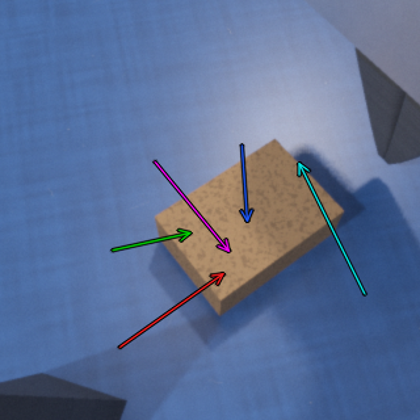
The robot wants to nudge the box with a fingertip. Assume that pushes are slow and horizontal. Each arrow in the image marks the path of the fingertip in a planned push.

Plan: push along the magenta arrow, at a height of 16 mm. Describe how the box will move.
It slides, and turns counterclockwise by about 40° (seen from above).
